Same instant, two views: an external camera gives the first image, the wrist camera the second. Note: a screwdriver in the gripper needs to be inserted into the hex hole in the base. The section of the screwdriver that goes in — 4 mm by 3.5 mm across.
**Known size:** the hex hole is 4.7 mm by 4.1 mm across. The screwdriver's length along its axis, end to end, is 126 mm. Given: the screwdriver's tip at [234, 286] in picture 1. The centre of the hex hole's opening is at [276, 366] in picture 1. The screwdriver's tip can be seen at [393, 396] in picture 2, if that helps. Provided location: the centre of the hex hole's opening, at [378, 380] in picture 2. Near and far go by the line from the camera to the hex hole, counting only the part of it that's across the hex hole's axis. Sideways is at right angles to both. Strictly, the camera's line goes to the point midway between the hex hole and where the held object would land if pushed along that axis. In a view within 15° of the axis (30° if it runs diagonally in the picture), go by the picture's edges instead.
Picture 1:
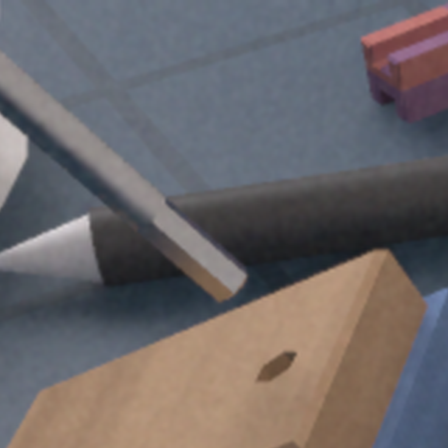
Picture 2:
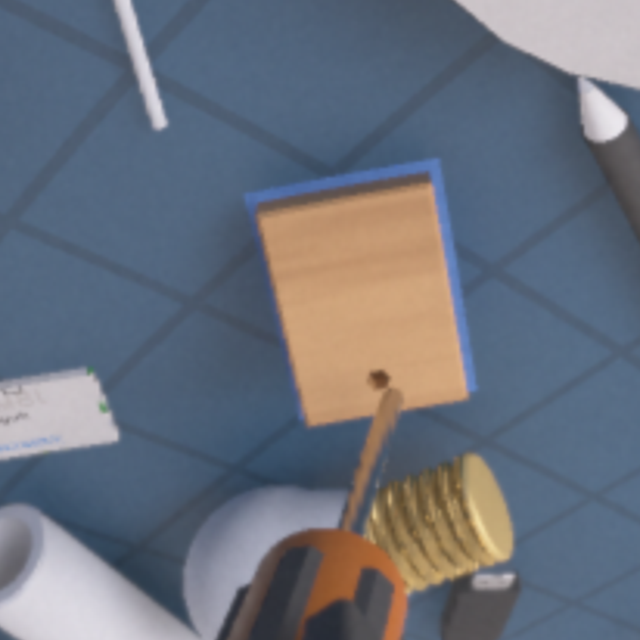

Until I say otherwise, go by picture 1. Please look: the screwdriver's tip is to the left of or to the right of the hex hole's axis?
Right
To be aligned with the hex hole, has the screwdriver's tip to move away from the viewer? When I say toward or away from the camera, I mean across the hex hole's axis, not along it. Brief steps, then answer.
Picture 1: tip at [234, 286], hex hole at [276, 366]
Picture 2: tip at [393, 396], hex hole at [378, 380]
Let g be the gap along the axis, d the offset away from picture 1's camera, and s the offset to the right in picture 1
s ≈ 1.5 mm
In picture 1 it looks 7.9 mm out along the axis: 0.93 g + 0.37 d = 7.9
In picture 2 it looks 3.1 mm out along the axis: 0.44 g - 0.6 d + 0.66 s = 3.1
Solving: g = 7.7 mm, d = 2.1 mm
So: No
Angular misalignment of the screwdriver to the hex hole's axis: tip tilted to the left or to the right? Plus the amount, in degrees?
11 degrees right
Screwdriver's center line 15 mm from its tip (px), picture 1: [105, 174]
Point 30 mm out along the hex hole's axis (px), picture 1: [64, 96]
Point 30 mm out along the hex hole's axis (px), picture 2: [382, 460]
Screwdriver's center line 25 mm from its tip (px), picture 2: [376, 448]
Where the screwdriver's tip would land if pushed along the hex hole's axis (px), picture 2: [392, 377]
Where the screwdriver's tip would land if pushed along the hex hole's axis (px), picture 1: [283, 350]
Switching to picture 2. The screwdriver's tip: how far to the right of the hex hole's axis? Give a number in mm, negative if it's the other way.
2.6
